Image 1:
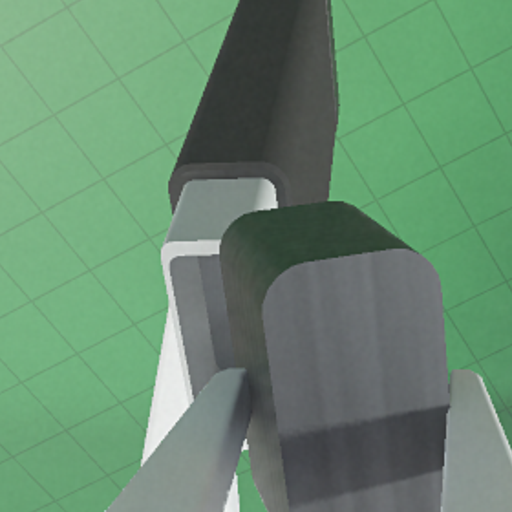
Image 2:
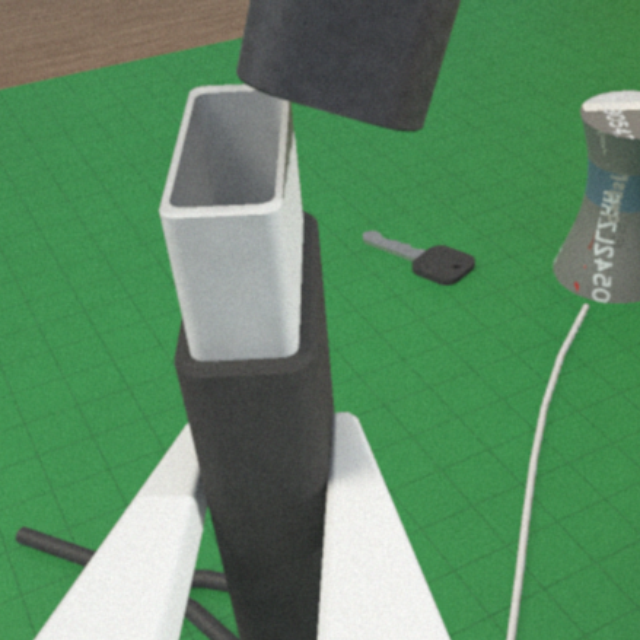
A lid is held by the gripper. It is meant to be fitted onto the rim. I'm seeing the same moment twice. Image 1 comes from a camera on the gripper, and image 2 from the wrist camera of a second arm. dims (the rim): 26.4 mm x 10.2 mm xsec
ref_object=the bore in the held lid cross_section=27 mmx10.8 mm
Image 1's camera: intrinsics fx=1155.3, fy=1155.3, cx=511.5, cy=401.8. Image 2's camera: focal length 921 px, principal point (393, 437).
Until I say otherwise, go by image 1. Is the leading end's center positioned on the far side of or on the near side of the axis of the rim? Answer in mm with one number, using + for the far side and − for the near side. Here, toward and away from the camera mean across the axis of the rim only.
-4.4

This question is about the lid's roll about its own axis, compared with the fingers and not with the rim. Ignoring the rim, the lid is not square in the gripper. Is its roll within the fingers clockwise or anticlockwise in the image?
Anticlockwise

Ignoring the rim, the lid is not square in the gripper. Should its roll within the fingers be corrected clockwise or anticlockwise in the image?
Clockwise

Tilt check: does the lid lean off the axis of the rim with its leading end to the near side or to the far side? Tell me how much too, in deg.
16° to the far side

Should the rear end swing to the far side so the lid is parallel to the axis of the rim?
Yes

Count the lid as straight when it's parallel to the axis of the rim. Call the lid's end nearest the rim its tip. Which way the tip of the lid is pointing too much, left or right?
It points too much to the left.

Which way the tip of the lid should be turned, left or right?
It should be turned to the right.

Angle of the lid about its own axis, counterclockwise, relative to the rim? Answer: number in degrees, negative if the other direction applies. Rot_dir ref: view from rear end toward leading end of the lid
0
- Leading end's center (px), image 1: (311, 356)
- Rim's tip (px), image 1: (227, 351)
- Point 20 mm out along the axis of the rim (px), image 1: (202, 466)
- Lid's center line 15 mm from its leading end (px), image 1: (350, 407)
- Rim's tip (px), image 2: (231, 143)
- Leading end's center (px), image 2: (327, 75)
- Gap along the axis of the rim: 5.1 mm
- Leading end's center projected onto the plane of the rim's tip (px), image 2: (331, 128)
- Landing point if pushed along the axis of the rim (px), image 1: (313, 331)
